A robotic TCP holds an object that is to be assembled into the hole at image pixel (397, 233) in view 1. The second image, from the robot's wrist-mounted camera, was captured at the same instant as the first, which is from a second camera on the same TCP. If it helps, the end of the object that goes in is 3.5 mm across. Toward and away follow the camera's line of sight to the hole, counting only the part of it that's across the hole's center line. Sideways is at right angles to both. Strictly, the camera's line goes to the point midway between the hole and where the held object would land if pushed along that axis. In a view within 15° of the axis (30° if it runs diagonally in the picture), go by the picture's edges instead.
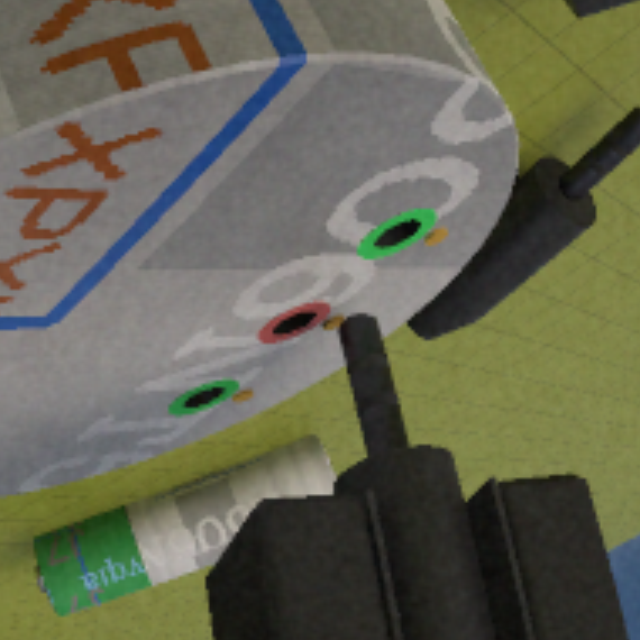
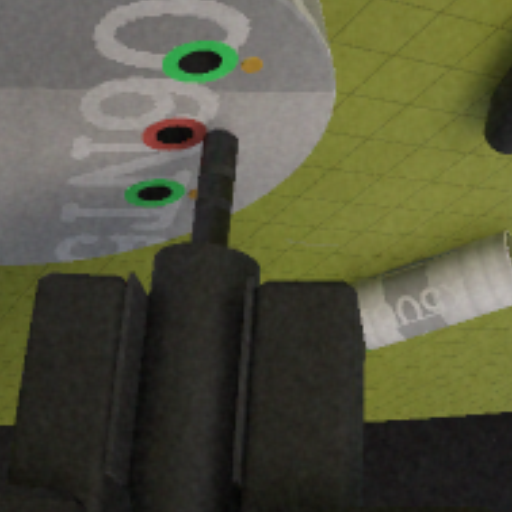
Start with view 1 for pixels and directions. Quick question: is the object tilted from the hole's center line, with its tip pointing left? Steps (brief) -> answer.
Tip at (356, 321)
20 mm back along its center line: (409, 545)
If it were straight, that would be at (448, 542)
The difference has a component of 35.6 px left
At about 12.95 px/mm, that's 35.6 / 12.95 = 2.7 mm
Its rear end leans asin(2.7 / 20) = 8° that way, so its tip points right
Answer: no

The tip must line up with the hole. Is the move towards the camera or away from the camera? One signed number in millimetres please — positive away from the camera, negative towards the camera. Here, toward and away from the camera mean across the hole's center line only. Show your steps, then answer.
View 1: tip at (356, 321), hole at (397, 233)
View 2: tip at (221, 135), hole at (200, 62)
Let g be the gap along the axis, d the offset away from view 1's camera, and s the offset to the right in view 1
s ≈ -5.9 mm
In view 1 it looks 4.9 mm out along the axis: 0.93 g + 0.36 d + 0.01 s = 4.9
In view 2 it looks 1.2 mm across the axis (right is positive): 0.62 d + 0.78 s = 1.2
Solving: g = 1.7 mm, d = 9.4 mm
Answer: -9.4

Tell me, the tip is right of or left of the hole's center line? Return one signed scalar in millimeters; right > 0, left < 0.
-5.9

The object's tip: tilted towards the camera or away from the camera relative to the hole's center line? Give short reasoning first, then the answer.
If it were straight, the object would be seen about 72° from end-on
It's seen about 61° from end-on
Its rear end leans 72 - 61 = 11° towards the camera, so its tip points away from the camera
Answer: away

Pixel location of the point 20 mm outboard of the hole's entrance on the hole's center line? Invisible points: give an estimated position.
(504, 470)

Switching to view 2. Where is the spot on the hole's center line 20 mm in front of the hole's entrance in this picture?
(229, 270)

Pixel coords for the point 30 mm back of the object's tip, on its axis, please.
(191, 435)

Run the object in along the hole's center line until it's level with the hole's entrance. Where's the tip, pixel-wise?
(219, 120)

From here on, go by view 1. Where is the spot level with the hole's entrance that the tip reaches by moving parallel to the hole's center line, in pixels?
(348, 303)
